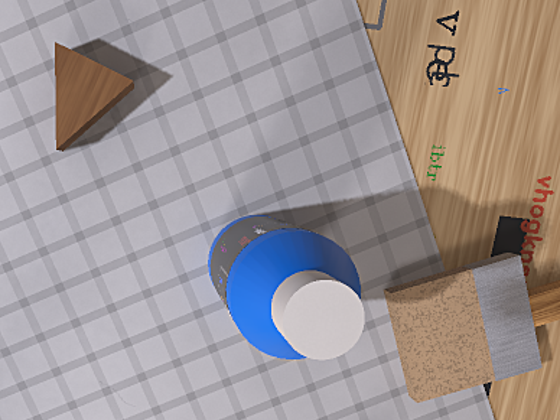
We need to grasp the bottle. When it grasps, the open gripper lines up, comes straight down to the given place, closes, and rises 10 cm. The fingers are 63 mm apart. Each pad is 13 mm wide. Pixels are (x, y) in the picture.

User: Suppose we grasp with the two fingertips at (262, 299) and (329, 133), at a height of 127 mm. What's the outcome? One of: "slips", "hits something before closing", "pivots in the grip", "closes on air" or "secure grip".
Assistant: hits something before closing
